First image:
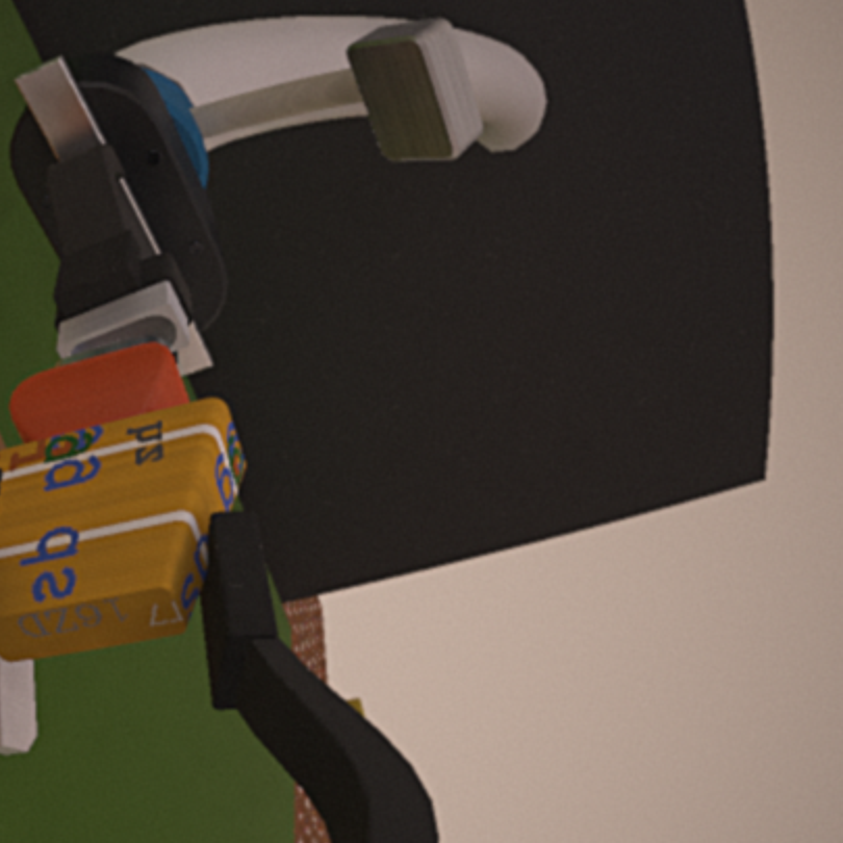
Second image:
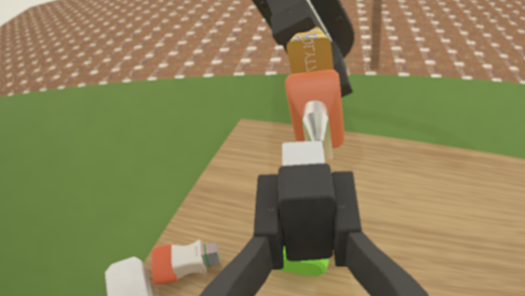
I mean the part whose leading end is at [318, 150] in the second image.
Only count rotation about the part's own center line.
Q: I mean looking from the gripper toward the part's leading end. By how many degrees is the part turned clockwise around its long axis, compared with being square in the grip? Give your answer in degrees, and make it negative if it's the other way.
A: -20
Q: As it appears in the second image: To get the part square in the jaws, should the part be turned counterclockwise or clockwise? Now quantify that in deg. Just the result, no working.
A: Counterclockwise, 20°
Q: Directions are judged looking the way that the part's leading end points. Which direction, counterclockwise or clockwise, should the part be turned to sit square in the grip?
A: Clockwise
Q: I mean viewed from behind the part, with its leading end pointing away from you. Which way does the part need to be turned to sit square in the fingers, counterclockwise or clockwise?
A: Clockwise
